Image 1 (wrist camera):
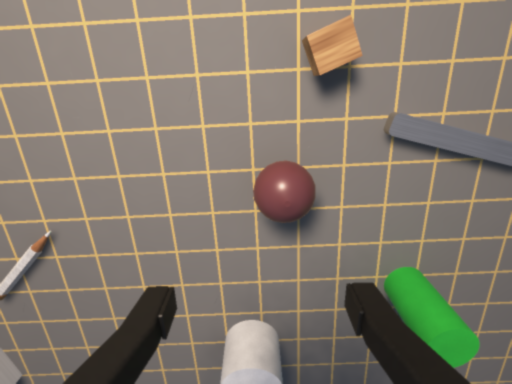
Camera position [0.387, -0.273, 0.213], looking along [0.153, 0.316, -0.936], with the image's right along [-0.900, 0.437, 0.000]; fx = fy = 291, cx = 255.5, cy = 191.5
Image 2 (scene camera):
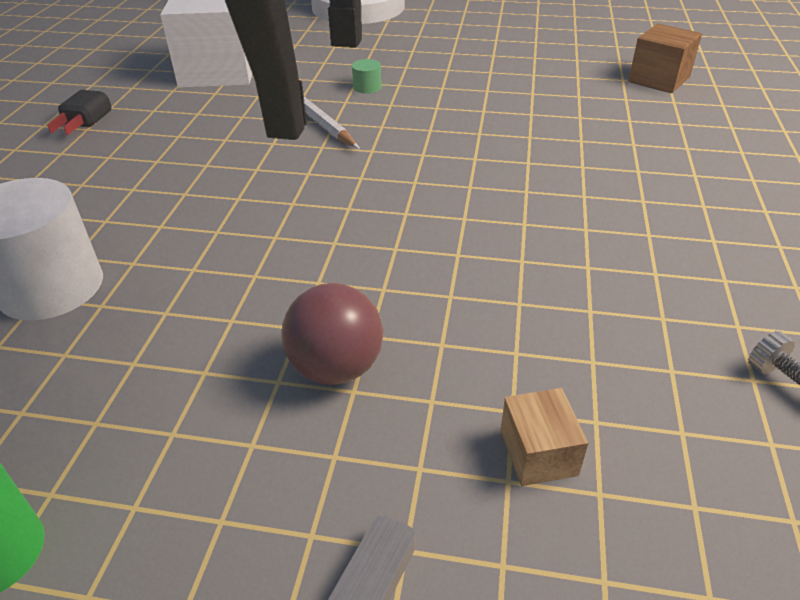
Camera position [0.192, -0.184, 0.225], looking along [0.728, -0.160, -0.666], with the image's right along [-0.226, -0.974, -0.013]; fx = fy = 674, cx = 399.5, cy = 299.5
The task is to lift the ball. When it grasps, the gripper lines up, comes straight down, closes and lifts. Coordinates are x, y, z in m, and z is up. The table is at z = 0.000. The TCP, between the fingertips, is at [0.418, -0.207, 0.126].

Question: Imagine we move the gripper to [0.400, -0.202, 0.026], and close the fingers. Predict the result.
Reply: It's held firmly, and lifts cleanly.

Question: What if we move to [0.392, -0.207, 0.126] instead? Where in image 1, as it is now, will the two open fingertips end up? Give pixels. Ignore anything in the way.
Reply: [239, 271] and [414, 267]

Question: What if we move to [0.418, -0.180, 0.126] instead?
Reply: [211, 346] and [368, 344]

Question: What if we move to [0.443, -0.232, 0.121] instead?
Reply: [84, 263] and [252, 260]

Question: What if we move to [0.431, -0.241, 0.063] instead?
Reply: [150, 179] and [265, 176]
